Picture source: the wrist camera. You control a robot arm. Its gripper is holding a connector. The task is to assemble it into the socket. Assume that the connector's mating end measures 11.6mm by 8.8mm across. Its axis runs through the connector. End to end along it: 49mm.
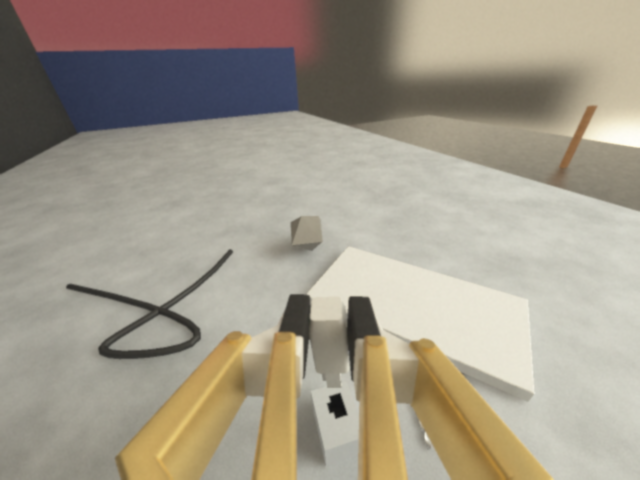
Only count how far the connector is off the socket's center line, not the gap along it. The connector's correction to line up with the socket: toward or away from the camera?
Away
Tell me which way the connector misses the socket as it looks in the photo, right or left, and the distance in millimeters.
Left, 1.8 millimeters
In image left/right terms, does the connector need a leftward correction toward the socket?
No
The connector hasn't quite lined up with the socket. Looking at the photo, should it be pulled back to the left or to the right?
It should be pulled back to the right.
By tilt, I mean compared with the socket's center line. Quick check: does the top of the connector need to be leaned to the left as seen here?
No.
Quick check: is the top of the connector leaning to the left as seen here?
Yes.
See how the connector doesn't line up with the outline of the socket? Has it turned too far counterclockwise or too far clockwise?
clockwise
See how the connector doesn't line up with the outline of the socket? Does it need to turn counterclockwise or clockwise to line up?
counterclockwise
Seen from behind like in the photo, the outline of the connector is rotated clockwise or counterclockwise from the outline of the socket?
clockwise
